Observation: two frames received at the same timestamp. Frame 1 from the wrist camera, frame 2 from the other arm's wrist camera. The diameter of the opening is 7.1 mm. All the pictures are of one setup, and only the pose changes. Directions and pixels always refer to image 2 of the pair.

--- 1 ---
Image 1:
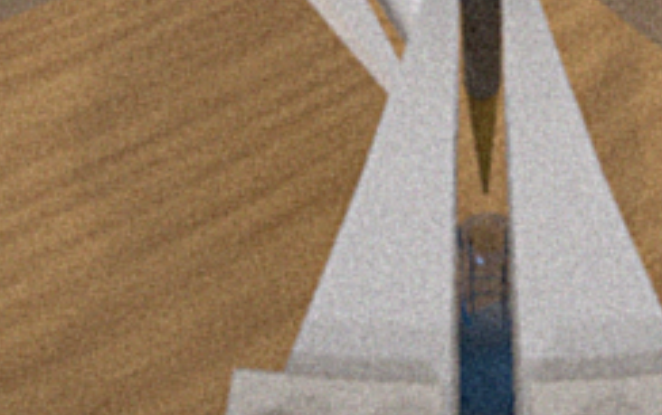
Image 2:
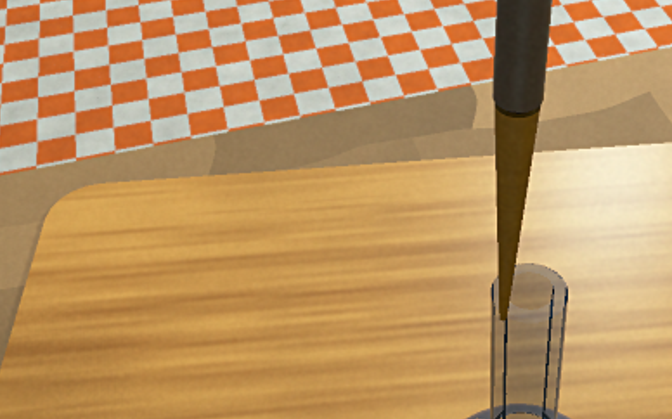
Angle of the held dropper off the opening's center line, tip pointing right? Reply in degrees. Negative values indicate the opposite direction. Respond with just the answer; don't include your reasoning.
-2
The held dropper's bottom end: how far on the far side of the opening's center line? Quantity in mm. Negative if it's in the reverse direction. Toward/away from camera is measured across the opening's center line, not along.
-7.3
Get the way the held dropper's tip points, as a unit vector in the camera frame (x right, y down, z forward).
[-0.04, 0.76, 0.65]

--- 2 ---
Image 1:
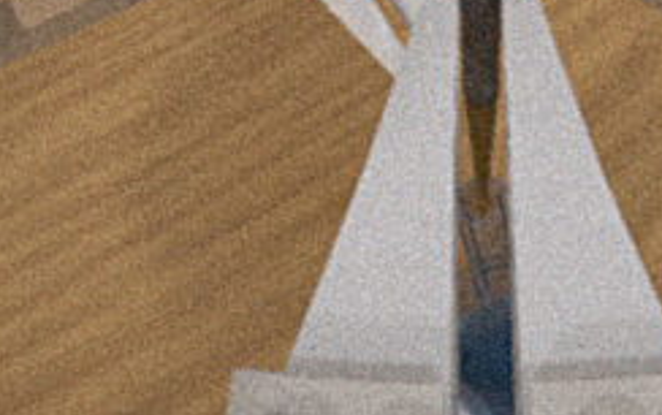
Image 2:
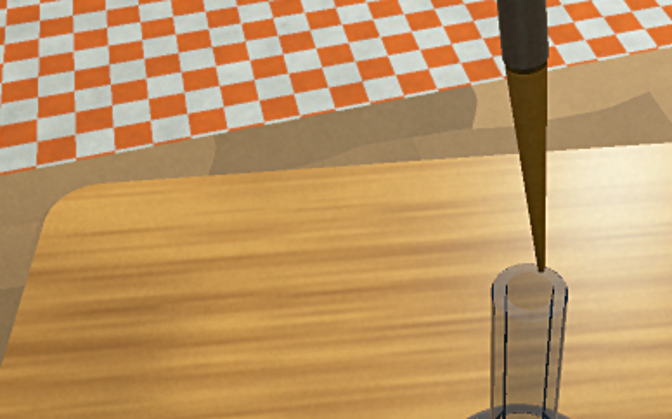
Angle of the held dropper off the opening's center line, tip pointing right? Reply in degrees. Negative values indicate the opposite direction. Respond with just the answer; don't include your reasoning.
5
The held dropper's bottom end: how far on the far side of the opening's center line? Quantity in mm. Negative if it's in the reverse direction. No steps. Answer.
3.6
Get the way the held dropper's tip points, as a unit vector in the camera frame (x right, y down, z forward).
[0.08, 0.76, 0.65]

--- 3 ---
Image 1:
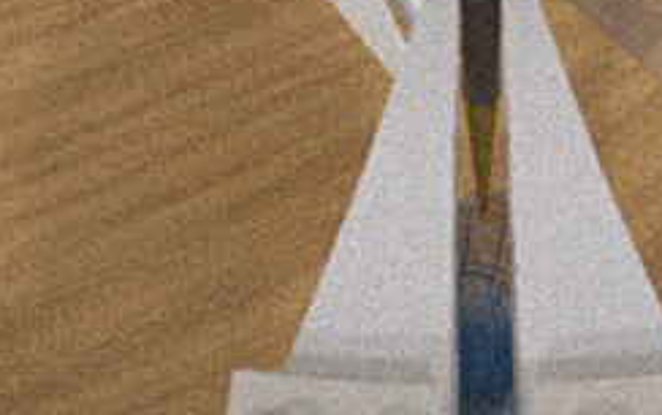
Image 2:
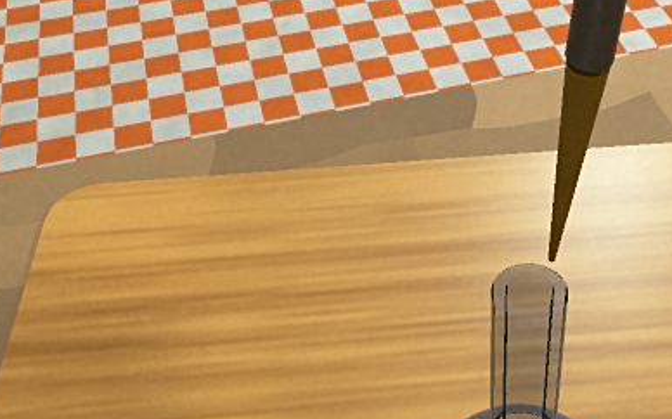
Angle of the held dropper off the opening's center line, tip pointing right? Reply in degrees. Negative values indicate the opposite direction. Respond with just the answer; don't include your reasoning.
-4
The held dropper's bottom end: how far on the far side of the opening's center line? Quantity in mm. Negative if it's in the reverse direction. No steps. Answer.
2.5
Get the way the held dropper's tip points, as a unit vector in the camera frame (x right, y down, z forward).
[-0.08, 0.69, 0.72]

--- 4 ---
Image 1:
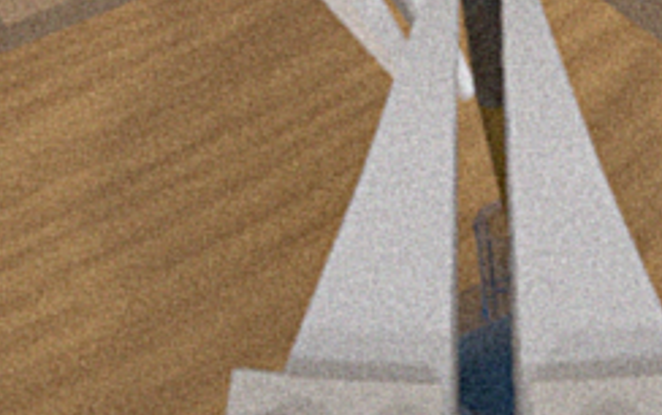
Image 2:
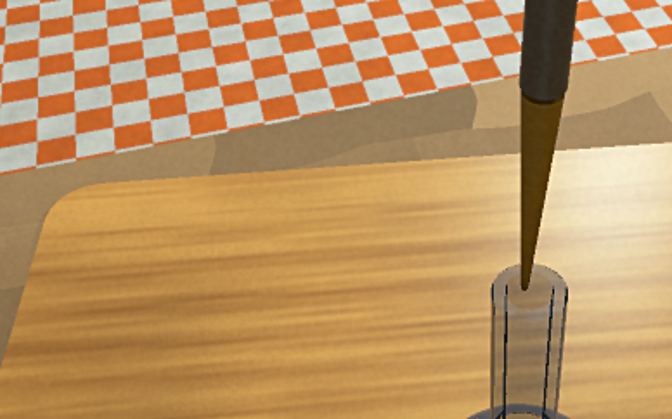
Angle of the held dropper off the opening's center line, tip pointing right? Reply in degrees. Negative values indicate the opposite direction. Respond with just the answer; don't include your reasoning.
-2
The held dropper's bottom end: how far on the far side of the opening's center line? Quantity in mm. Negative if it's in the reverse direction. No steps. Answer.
-0.2
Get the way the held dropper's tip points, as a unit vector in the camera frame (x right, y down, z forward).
[-0.04, 0.72, 0.70]
